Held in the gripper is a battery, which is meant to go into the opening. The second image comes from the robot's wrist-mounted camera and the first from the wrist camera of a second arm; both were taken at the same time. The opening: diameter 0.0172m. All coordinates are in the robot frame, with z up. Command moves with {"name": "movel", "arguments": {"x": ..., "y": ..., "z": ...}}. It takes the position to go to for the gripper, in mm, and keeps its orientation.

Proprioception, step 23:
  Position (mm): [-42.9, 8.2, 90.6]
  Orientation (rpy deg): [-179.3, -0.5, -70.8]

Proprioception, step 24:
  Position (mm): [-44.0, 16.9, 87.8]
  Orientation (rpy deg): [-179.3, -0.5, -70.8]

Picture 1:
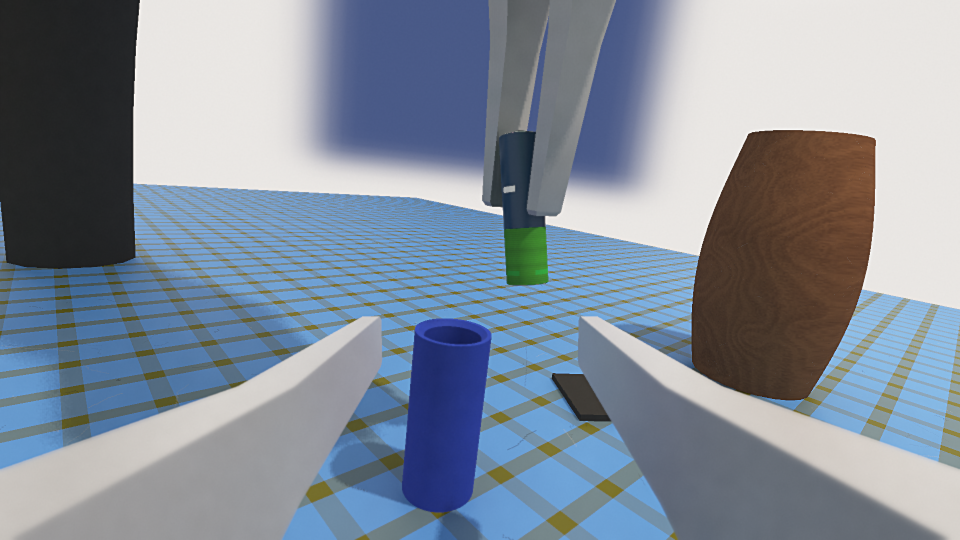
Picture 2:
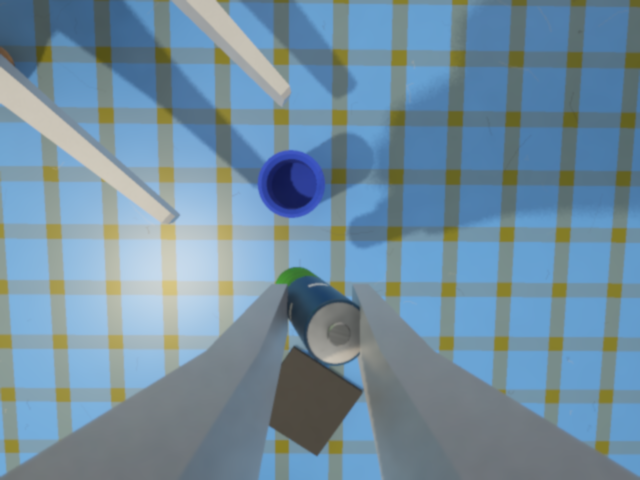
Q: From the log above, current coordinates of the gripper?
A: [-44.0, 16.9, 87.8]

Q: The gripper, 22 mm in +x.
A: {"name": "movel", "arguments": {"x": -22.0, "y": 16.9, "z": 87.8}}

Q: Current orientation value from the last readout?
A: [-179.3, -0.5, -70.8]
